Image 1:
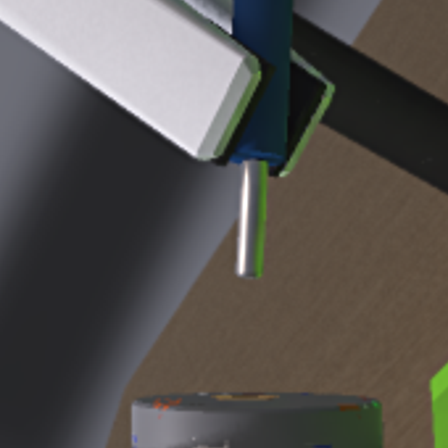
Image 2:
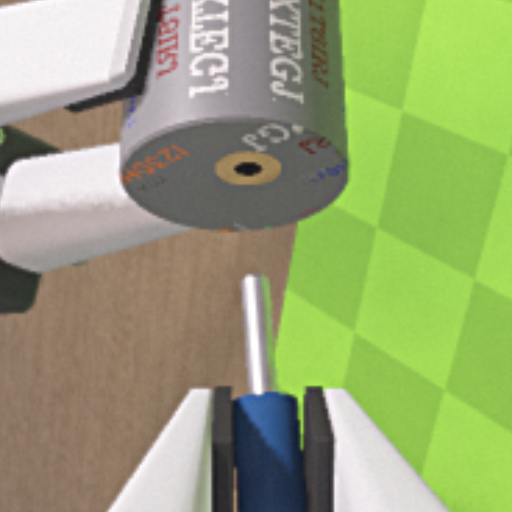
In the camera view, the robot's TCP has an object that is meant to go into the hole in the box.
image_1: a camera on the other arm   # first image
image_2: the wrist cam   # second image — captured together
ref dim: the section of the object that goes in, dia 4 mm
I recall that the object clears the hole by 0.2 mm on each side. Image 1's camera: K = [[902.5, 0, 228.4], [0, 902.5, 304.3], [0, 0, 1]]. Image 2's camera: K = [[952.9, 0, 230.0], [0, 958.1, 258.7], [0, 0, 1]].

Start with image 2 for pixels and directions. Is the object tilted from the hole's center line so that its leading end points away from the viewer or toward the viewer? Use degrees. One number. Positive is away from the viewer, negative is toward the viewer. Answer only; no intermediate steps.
-0.9
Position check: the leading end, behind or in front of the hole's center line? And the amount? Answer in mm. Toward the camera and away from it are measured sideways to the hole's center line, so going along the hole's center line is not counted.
behind, 0.1 mm
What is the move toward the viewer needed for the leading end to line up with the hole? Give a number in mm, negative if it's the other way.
+0.1
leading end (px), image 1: (249, 278)
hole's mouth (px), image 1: (245, 397)
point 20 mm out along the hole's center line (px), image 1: (244, 262)
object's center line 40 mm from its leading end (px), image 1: (262, 17)
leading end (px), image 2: (254, 277)
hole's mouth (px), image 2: (248, 168)
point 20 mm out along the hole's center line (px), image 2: (249, 292)
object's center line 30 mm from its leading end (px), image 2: (271, 491)
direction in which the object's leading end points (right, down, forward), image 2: [-0.06, -0.92, 0.40]
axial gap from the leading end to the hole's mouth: 17.7 mm
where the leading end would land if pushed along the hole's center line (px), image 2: (253, 169)
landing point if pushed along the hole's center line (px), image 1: (249, 397)
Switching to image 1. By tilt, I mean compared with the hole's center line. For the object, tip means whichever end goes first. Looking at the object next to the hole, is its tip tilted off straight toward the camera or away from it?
Its tip is tilted off toward the camera.
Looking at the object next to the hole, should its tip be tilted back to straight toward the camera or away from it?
Its tip should be tilted back away from the camera.
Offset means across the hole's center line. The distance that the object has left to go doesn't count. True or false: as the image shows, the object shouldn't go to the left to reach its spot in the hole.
False
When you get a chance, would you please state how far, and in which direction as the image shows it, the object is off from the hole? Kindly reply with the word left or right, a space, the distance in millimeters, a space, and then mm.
right 0.6 mm
